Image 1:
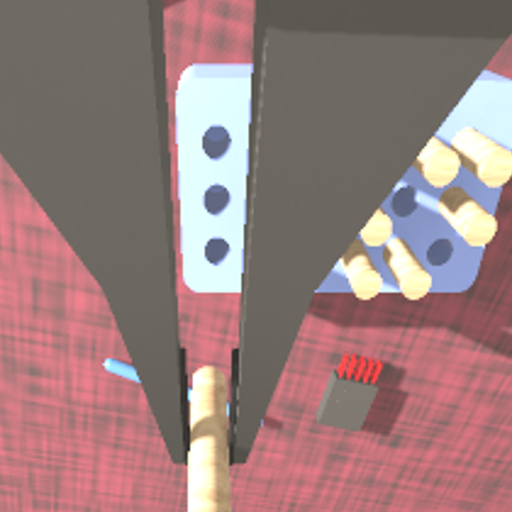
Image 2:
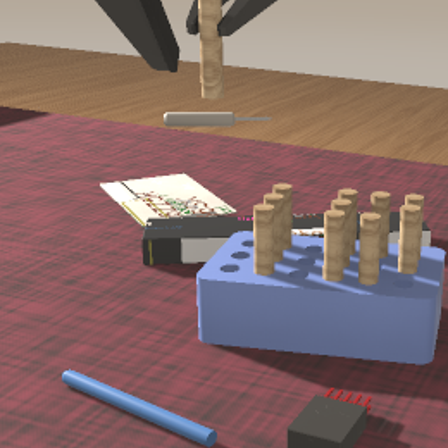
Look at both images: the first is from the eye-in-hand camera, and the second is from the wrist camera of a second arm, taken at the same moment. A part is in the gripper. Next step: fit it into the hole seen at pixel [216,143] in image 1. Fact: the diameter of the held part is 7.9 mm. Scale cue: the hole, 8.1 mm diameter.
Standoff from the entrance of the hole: 69.6 mm

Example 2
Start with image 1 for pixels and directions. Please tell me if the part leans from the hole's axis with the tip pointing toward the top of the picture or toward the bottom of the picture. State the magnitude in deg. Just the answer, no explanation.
0 degrees
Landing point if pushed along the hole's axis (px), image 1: (209, 273)
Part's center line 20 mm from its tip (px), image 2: (211, 40)

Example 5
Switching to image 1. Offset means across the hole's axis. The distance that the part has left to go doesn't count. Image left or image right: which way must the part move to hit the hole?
Image right

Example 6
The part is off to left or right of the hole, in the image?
Left
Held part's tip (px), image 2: (212, 96)
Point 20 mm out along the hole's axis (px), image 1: (217, 160)
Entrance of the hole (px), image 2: (251, 243)
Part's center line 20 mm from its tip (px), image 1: (209, 429)
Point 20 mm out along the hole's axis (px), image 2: (250, 199)
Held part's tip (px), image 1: (209, 382)
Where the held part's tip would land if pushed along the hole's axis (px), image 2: (218, 273)

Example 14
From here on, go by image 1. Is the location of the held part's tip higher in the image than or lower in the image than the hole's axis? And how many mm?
34.0 mm lower

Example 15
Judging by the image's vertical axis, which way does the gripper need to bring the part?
Up

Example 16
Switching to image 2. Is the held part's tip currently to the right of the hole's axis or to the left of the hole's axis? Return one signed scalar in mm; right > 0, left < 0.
-13.4
